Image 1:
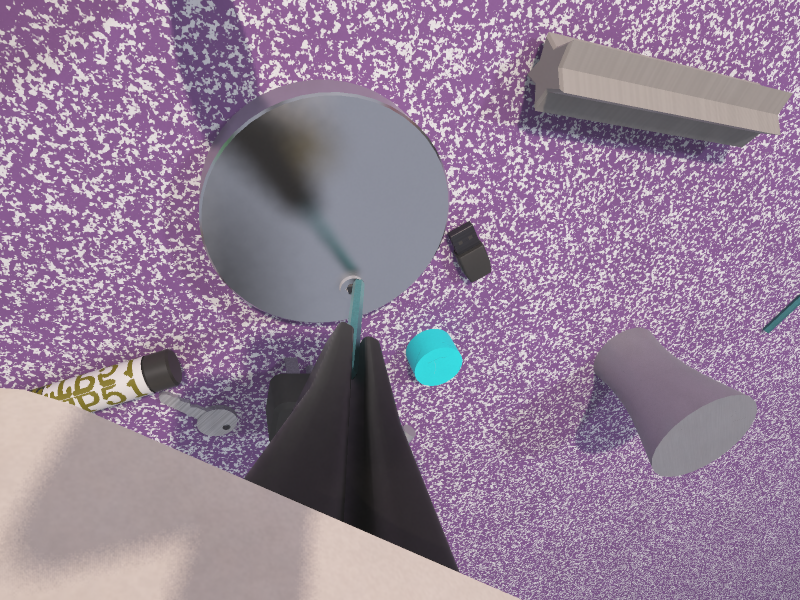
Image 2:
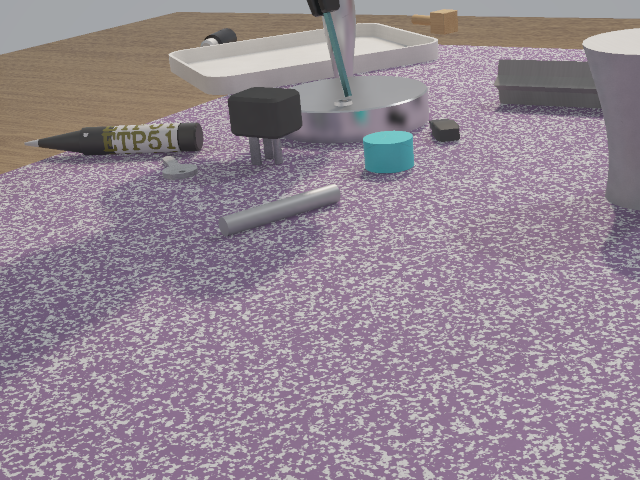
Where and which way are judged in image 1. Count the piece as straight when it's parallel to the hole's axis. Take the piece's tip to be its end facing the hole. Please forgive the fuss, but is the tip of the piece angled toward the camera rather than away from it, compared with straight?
No
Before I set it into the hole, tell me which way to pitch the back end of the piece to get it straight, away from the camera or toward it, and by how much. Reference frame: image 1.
Away from the camera by 15°
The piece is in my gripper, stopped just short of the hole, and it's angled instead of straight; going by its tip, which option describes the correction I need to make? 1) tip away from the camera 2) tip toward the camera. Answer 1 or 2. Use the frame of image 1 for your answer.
2
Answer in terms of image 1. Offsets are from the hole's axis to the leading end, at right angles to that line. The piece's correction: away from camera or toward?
Away from the camera.
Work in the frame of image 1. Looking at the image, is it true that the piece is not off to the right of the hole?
No
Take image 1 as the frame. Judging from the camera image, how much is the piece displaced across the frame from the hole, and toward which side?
3 mm toward the right
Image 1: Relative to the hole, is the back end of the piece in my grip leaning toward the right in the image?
No
